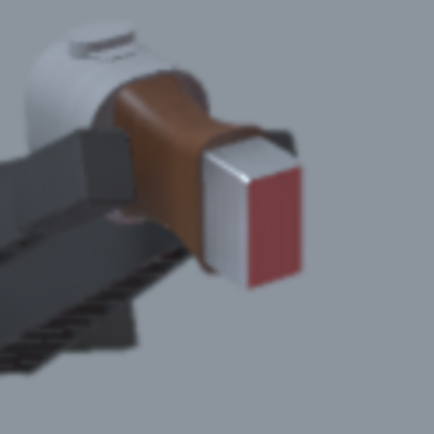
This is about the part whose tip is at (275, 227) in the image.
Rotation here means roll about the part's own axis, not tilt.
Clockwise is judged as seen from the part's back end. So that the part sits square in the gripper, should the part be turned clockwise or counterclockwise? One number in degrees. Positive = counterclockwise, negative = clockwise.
15
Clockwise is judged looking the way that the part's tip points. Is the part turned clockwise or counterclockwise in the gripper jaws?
clockwise
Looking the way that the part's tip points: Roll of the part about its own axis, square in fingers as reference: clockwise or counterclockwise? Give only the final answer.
clockwise
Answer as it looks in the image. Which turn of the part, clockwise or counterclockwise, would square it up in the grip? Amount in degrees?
clockwise, 15°
